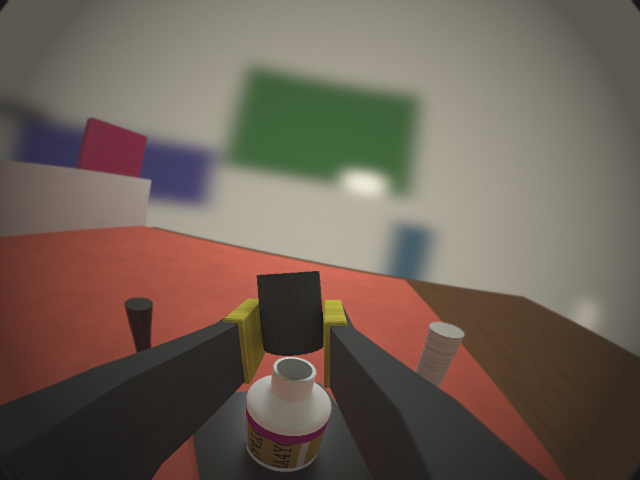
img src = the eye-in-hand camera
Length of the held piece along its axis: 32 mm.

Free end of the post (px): (294, 368)
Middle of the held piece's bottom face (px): (294, 346)
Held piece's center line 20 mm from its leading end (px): (290, 300)
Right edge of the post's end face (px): (315, 371)
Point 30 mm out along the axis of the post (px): (304, 312)
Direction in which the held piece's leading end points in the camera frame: [0.08, 0.99, -0.13]
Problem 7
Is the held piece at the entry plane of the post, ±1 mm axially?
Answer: No
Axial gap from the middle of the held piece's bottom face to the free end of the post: 14.9 mm
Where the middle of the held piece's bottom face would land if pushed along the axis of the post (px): (290, 372)
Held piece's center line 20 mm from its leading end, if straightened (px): (301, 304)
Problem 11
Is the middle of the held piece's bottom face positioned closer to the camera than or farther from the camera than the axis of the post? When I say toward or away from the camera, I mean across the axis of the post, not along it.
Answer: Closer
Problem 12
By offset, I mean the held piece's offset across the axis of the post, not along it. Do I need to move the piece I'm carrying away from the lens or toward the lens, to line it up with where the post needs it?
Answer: I need to move it away from the lens.
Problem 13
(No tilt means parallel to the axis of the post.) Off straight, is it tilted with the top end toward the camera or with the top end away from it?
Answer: Top away
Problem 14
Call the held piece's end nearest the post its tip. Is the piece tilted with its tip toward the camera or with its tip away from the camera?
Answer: It's tilted 14.2° with its tip toward the camera.
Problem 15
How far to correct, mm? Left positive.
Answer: -1.8 mm
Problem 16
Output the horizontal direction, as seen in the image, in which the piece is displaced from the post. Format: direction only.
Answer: left
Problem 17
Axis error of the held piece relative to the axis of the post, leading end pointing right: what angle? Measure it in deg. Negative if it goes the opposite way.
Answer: +14.1
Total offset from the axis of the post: 4.1 mm
